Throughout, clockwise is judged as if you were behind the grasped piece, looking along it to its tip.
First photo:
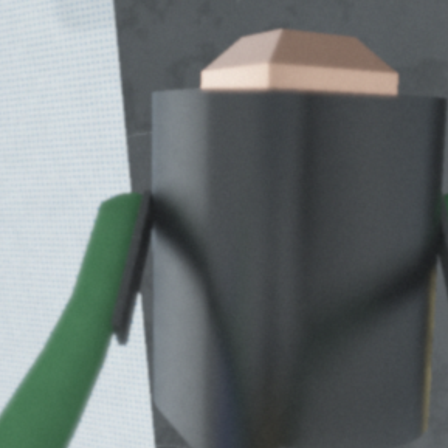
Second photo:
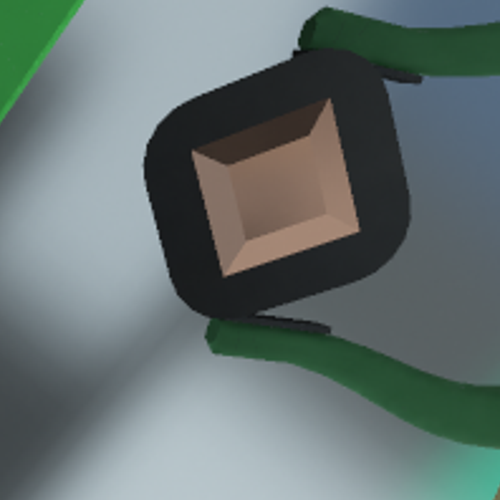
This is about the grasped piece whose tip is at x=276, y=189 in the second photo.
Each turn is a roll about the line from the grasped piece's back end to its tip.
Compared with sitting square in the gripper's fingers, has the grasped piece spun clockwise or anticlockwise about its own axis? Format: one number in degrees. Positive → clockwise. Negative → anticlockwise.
+31

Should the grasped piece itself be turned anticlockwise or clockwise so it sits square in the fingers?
anticlockwise
